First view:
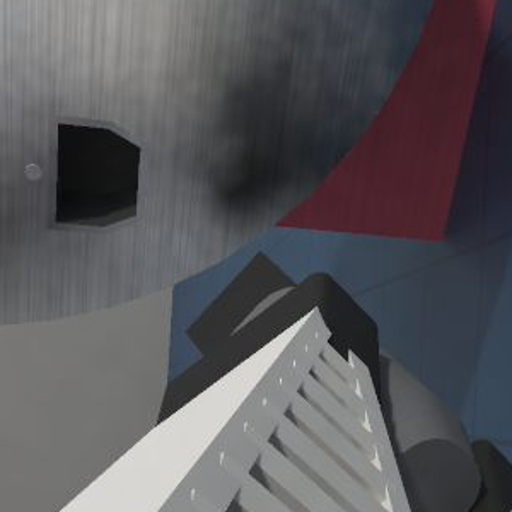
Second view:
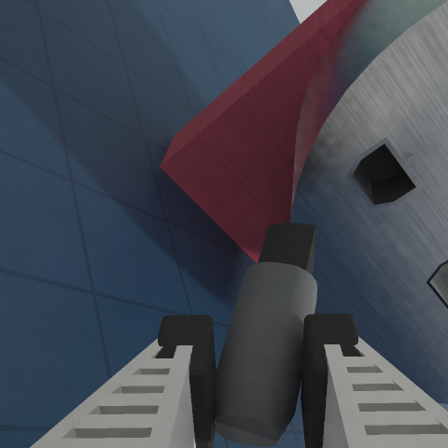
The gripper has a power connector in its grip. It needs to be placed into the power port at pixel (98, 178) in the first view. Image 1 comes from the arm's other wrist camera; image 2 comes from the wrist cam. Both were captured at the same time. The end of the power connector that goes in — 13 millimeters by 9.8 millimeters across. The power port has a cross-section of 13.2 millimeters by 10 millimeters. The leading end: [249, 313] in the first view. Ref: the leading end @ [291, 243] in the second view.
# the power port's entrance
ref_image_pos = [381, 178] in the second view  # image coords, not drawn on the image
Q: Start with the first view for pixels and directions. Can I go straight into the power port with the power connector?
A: No. Swing the power connector's rear end 16° to the left and 4° further from the camera, pivoting on its leading end. Twist it 40° anticlockwise, as seen from its rear end. Shift the power connector 17.8 mm to the left and 10.1 mm nearer to the camera. Then guide it straight in.
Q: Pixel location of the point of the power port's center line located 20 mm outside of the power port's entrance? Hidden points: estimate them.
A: [89, 242]
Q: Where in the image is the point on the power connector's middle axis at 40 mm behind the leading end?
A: [405, 482]
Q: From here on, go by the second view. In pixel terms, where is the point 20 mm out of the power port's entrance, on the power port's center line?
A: [390, 225]
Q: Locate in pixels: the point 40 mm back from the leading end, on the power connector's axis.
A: [250, 415]
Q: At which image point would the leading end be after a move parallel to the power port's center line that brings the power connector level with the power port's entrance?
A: [294, 199]
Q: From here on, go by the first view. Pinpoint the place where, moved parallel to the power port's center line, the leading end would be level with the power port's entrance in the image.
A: [238, 249]
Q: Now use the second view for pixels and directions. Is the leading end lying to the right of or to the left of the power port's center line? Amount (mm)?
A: Left, 20.2 mm
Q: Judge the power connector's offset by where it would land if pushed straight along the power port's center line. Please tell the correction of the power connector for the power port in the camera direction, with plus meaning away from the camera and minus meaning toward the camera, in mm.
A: -3.4 mm
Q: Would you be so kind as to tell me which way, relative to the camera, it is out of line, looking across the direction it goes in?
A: Away from the camera
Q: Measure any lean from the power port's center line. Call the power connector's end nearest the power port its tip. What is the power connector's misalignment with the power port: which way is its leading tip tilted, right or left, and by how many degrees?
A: Right, 10 degrees
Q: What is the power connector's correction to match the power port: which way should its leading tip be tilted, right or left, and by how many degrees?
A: Left, 10 degrees
